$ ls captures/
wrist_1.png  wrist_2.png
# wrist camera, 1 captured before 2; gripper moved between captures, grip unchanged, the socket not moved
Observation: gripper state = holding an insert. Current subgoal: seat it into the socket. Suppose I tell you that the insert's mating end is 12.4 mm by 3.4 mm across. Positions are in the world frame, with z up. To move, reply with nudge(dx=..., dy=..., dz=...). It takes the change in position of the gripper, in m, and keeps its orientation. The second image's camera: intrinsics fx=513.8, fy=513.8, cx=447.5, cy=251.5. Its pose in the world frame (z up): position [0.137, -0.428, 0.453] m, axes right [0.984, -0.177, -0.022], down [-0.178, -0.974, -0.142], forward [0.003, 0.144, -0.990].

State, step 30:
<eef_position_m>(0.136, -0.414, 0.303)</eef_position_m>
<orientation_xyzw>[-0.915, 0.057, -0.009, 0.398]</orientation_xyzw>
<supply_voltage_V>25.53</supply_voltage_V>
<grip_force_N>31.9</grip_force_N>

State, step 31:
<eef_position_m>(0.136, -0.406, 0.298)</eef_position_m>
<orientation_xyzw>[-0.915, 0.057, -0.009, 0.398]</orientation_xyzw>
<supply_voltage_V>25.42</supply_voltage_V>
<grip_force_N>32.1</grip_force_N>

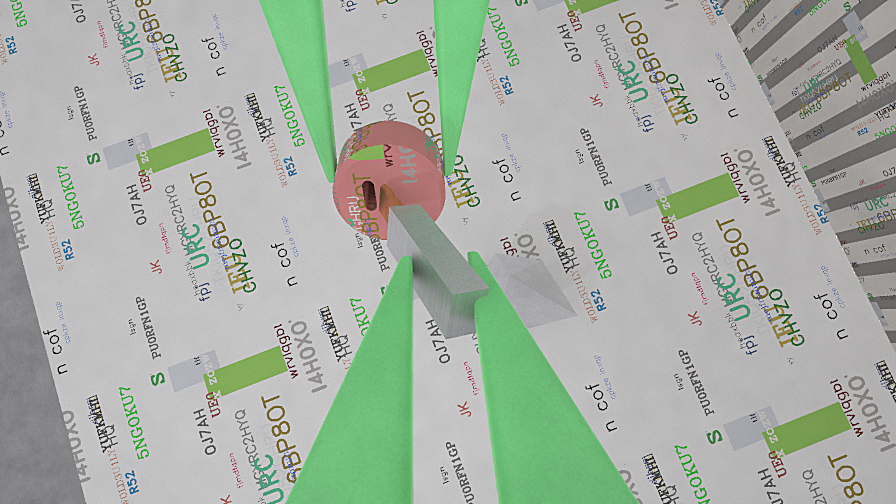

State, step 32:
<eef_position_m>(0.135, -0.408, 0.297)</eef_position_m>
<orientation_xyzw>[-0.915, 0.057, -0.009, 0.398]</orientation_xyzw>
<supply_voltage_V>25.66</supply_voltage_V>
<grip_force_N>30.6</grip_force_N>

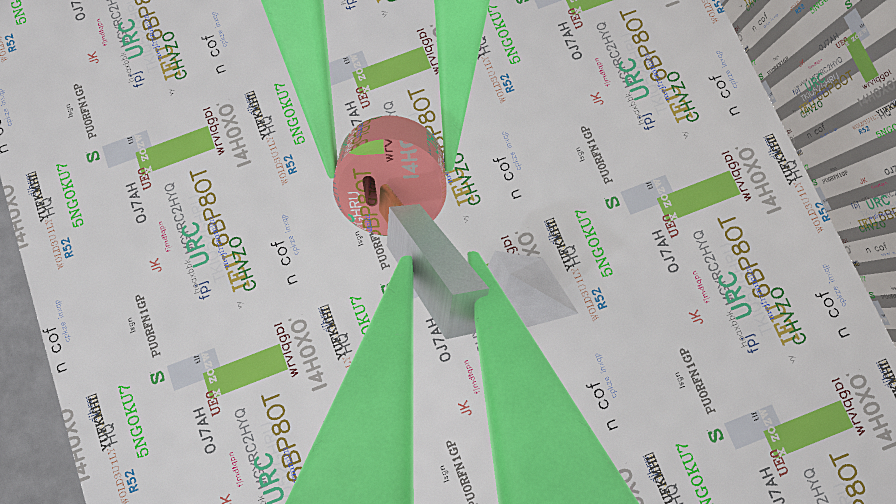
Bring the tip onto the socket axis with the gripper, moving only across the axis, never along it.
nudge(dx=-0.005, dy=0.001, dz=0.001)
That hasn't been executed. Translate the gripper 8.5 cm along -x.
nudge(dx=-0.085, dy=0.000, dz=0.000)
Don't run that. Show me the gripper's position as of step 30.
(0.136, -0.414, 0.303)
